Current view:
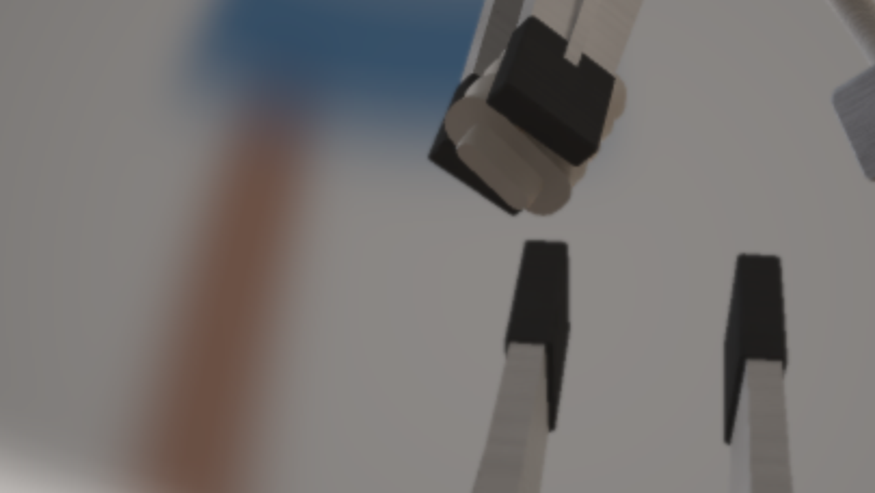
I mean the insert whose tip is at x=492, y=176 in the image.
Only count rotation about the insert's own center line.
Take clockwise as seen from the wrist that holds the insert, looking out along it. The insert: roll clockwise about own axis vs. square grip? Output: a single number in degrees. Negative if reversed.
1
